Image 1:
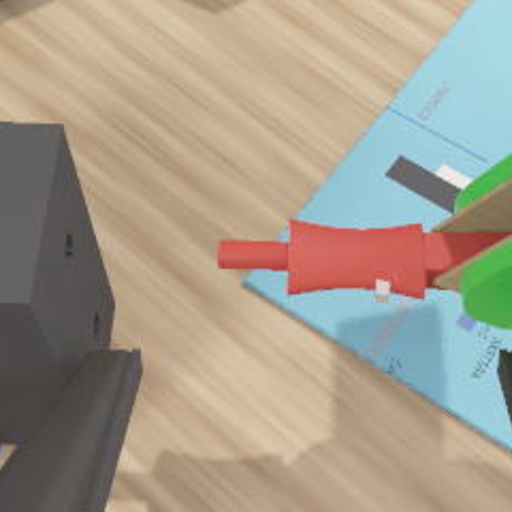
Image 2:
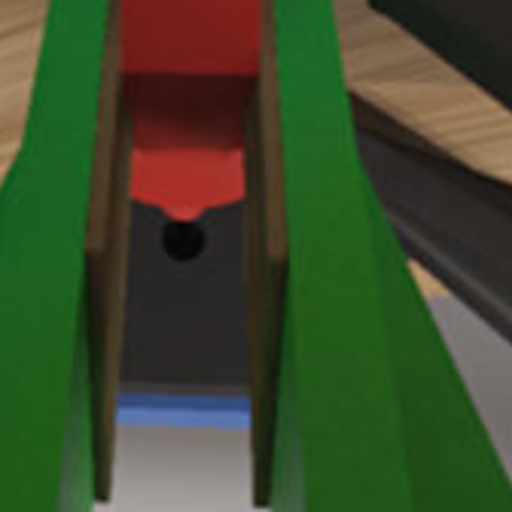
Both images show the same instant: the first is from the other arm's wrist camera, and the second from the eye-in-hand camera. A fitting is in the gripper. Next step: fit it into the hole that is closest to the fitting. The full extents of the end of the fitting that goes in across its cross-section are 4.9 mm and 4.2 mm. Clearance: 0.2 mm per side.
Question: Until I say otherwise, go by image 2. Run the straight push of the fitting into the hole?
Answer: Yes. It's lined up and straight, so slide it straight in.
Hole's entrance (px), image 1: (69, 249)
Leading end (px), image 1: (219, 254)
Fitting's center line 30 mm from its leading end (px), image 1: (424, 260)
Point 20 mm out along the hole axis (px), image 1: (208, 253)
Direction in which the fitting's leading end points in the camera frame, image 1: [-1.00, -0.03, -0.04]
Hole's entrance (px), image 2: (183, 238)
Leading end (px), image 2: (183, 196)
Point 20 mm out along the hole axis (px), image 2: (183, 201)
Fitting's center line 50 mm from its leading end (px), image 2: (189, 34)
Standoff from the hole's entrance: 22 mm
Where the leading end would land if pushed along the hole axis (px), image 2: (183, 237)
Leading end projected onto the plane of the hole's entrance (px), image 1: (69, 249)

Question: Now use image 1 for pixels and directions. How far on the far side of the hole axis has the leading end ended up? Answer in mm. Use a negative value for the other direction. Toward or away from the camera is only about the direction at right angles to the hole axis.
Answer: 0
